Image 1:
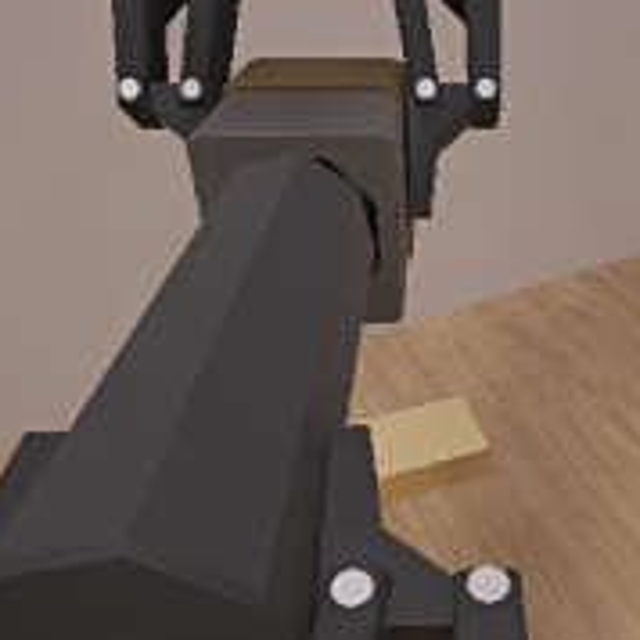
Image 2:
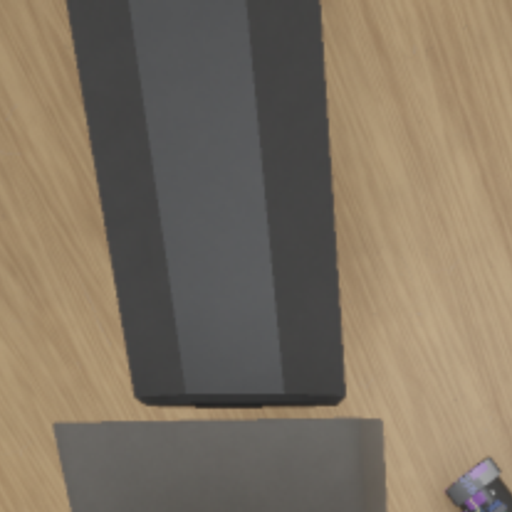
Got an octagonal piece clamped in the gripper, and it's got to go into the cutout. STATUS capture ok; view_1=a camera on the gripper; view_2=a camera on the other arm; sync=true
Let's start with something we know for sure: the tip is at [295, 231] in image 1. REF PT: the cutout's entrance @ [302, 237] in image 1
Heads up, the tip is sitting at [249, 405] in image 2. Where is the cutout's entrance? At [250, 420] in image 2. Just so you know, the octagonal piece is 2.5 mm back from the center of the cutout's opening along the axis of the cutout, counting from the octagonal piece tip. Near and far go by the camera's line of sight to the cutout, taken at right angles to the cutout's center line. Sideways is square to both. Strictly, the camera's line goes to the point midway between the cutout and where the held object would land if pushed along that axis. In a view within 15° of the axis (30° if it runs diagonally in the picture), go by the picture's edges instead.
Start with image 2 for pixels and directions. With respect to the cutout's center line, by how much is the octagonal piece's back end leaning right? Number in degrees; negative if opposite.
0.0
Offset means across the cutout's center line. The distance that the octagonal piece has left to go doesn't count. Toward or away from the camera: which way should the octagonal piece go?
Away from the camera
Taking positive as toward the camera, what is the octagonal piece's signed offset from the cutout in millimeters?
+2 mm
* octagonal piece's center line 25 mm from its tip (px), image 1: [278, 276]
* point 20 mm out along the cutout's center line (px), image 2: [235, 298]
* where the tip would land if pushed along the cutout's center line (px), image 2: [251, 420]
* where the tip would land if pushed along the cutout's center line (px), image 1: [296, 227]
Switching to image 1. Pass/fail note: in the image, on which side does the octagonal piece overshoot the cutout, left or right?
Left
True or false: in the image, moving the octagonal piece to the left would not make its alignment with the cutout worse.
False
